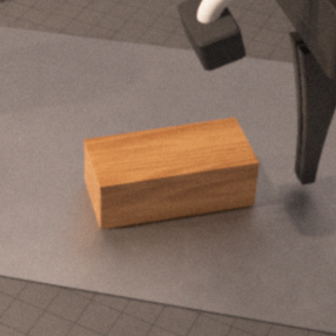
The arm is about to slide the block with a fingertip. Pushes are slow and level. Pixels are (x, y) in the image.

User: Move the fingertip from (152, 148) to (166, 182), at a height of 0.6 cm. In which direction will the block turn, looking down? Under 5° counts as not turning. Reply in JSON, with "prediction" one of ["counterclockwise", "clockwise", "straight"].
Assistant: {"prediction": "straight"}

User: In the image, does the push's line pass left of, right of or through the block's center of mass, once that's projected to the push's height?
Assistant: Through it

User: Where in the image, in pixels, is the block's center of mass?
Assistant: (169, 172)

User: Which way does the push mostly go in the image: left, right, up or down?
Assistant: down
